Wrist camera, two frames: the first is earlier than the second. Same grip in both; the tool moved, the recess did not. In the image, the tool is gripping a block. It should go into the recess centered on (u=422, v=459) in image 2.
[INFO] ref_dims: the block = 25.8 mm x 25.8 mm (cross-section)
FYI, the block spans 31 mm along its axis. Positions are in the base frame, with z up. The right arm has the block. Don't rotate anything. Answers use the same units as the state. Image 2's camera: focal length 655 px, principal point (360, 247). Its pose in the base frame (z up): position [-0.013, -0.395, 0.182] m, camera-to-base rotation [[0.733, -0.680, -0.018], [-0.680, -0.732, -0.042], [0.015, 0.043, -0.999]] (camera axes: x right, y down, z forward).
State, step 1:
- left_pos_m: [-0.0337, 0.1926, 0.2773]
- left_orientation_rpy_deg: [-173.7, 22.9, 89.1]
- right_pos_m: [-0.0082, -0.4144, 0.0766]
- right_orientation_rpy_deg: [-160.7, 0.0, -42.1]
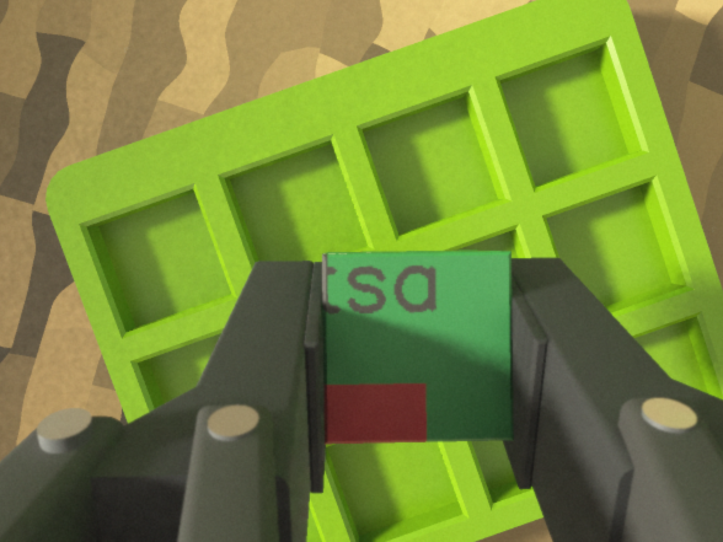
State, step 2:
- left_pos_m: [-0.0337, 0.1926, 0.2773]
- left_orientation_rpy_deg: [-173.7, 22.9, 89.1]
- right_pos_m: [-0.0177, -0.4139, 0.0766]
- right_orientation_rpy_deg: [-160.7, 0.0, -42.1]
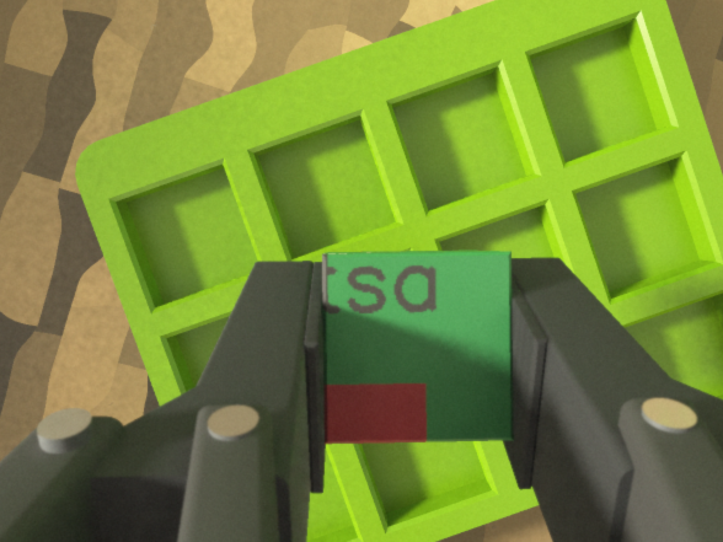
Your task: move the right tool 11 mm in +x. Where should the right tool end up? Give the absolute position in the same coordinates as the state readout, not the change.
[-0.0067, -0.4139, 0.0766]
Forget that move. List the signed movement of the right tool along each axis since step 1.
[-0.0095, 0.0005, 0.0000]
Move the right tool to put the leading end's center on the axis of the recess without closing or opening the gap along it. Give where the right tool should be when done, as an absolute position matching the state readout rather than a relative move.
[-0.0392, -0.4504, 0.0766]
